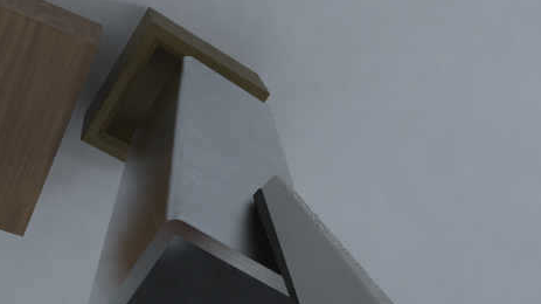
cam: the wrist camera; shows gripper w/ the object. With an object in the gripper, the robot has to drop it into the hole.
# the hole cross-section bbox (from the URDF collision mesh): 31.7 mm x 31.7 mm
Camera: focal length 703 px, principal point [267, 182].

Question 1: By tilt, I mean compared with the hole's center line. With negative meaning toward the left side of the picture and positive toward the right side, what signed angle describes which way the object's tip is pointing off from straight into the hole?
+6°
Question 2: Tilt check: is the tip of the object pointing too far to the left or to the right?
right
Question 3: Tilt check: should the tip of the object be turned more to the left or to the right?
left
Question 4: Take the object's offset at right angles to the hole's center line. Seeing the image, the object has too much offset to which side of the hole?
The right
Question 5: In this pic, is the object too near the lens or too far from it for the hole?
Too near
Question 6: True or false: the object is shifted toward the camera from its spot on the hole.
True
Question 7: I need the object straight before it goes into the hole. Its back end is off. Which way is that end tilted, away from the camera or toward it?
Toward the camera.
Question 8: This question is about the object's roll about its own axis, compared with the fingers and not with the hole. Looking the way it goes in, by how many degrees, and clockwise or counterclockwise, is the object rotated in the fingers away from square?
It's rotated 10° counterclockwise away from square.
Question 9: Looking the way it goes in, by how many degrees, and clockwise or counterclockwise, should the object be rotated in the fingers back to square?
It should be rotated 10° clockwise back to square.
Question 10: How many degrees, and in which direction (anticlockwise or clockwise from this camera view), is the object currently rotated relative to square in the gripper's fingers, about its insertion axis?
10°, anticlockwise
